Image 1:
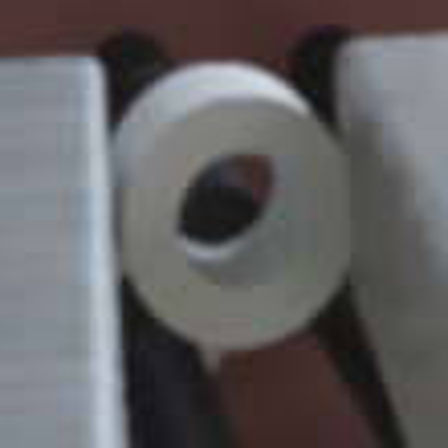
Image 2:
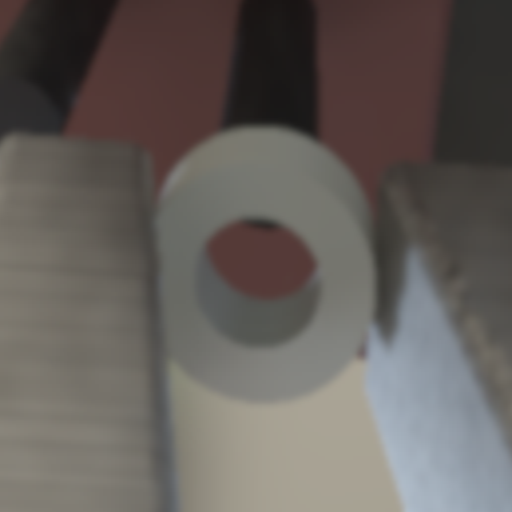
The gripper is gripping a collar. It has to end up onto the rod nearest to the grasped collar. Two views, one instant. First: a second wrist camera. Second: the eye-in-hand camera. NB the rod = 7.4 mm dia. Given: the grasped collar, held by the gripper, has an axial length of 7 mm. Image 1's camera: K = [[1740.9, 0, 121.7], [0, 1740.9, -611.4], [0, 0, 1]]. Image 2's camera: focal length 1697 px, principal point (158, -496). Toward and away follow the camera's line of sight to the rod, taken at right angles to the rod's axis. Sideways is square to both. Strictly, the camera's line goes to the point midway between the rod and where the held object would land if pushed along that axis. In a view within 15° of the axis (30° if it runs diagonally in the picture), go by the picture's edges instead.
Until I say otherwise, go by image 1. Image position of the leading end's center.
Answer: (214, 180)

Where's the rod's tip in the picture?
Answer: (218, 242)

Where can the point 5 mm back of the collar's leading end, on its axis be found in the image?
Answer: (232, 207)

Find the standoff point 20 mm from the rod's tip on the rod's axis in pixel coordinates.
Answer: (289, 377)

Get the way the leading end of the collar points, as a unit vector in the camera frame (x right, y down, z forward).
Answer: [-0.18, 0.10, 0.98]

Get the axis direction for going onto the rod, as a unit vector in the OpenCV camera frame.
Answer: [-0.14, 0.11, 0.98]

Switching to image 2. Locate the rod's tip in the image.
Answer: (266, 174)

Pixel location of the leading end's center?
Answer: (264, 238)

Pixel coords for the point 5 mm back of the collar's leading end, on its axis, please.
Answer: (259, 268)

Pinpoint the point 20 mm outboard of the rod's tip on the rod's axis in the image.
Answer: (258, 301)

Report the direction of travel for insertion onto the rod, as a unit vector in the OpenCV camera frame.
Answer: [0.09, 0.03, 1.00]

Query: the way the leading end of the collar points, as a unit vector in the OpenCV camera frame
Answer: [0.12, 0.04, 0.99]

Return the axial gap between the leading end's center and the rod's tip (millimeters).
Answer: 0.4 mm

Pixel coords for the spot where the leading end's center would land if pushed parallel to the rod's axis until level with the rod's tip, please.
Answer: (264, 235)

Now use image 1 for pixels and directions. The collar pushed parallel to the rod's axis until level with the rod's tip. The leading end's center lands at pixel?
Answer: (213, 178)

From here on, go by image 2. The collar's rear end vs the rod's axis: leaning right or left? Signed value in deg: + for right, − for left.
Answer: -2

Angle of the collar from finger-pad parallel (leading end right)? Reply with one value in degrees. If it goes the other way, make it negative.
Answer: +9

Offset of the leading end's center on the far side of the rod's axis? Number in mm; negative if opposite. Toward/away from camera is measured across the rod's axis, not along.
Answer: +4.2
